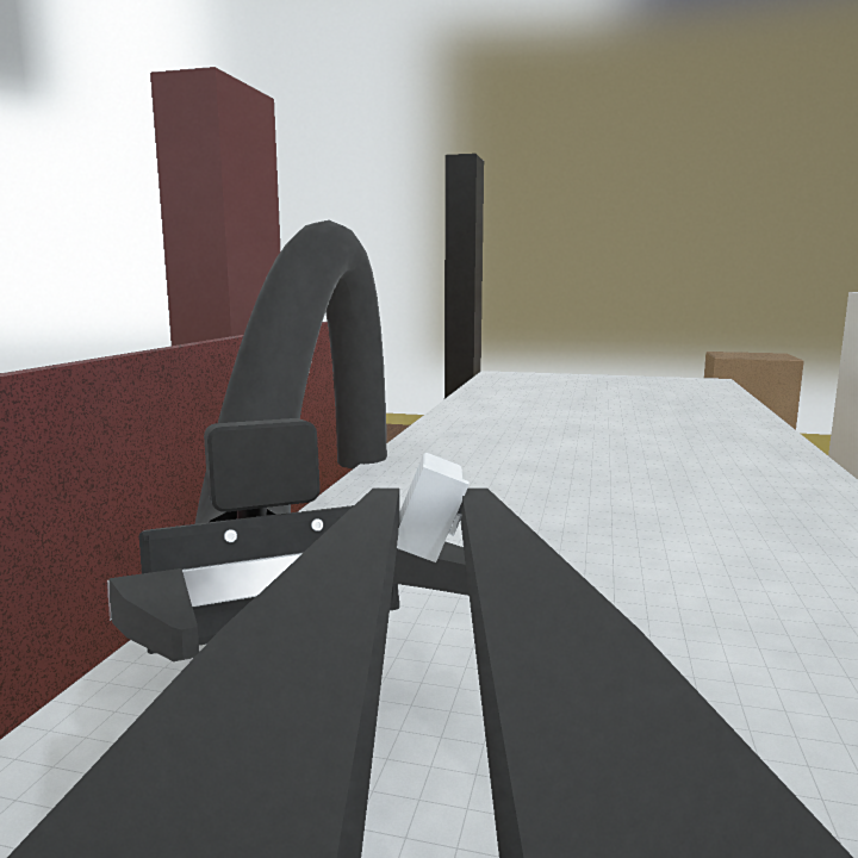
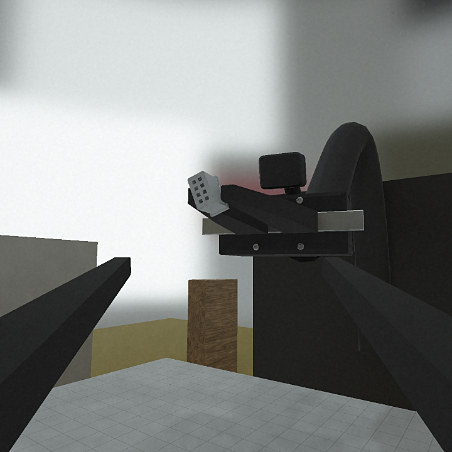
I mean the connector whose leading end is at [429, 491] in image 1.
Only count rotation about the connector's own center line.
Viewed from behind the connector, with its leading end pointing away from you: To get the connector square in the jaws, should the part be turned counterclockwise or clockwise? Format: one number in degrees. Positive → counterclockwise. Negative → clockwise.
22

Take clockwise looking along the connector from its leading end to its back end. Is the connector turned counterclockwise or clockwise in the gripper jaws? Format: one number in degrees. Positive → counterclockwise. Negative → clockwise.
22

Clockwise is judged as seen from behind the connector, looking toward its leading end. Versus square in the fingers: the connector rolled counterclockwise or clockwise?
Clockwise

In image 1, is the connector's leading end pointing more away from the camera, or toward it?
Away
